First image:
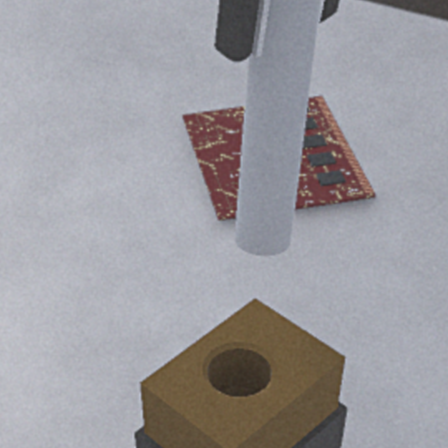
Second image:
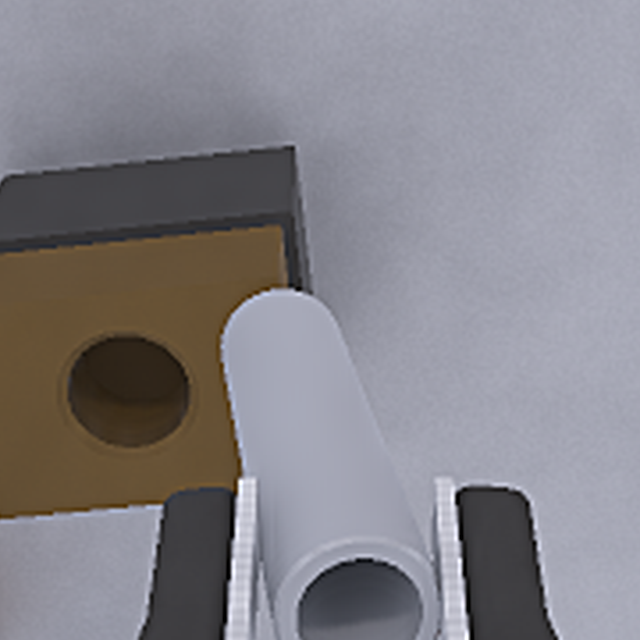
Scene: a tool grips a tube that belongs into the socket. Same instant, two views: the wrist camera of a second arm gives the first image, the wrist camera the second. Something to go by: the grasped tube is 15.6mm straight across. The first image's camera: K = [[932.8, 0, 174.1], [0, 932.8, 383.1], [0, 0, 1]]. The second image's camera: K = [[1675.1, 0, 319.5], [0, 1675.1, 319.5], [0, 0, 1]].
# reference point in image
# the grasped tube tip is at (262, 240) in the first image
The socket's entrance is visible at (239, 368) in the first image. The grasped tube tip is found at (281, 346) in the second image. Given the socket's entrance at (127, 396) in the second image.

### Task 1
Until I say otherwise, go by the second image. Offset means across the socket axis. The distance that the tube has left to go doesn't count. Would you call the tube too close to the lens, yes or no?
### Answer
Yes
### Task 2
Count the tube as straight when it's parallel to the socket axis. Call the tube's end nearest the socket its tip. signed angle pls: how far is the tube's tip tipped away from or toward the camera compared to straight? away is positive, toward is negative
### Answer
+4°
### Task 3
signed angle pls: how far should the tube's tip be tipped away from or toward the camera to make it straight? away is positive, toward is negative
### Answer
-4°
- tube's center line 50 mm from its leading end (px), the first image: (280, 67)
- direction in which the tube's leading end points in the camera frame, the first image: [-0.02, 0.74, 0.67]
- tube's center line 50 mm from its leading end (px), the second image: (329, 511)
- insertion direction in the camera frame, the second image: [-0.01, -0.38, 0.93]
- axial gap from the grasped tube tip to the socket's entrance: 22.6 mm
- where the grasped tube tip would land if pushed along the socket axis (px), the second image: (283, 284)
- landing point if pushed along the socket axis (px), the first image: (259, 298)
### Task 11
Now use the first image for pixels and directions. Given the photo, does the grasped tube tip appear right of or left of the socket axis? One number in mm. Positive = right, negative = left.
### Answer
+5.0
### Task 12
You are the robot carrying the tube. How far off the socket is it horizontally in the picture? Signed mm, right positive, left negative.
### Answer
+5.0 mm
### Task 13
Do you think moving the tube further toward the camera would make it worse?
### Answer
No
